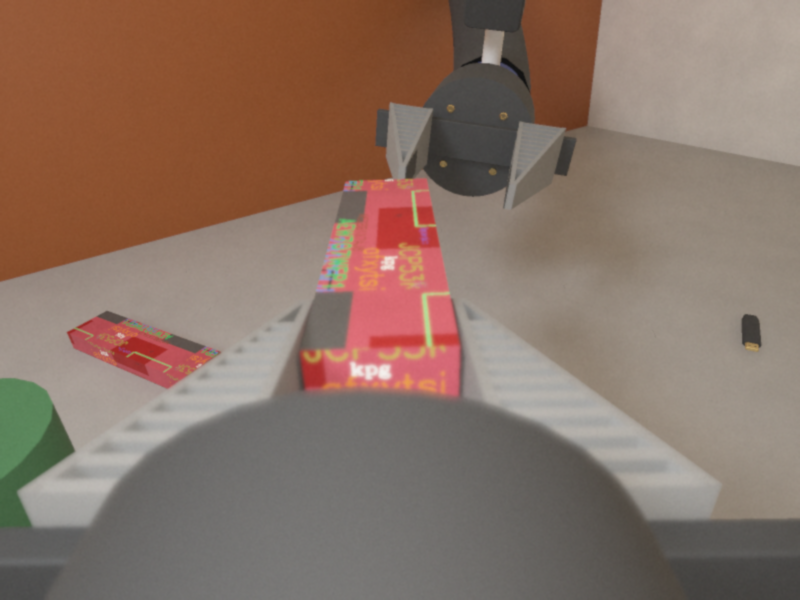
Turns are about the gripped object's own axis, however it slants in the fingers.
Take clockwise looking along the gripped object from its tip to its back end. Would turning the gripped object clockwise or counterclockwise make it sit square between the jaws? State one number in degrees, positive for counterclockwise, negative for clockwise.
2
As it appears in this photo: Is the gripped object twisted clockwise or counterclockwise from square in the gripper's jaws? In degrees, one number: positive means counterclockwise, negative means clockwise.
2
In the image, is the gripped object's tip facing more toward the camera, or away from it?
Away
